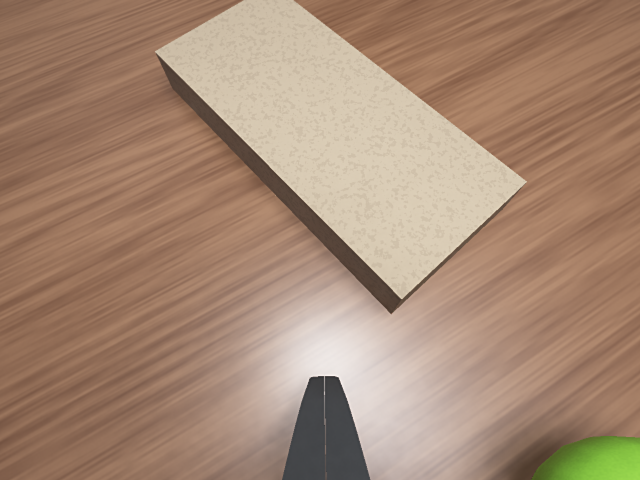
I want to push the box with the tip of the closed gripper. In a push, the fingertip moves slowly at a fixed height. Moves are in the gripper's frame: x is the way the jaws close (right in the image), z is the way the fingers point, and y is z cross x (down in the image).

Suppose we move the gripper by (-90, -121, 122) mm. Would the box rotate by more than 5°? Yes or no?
No

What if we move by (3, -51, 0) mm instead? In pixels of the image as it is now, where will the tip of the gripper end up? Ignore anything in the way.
(332, 250)

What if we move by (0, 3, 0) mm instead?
(324, 386)
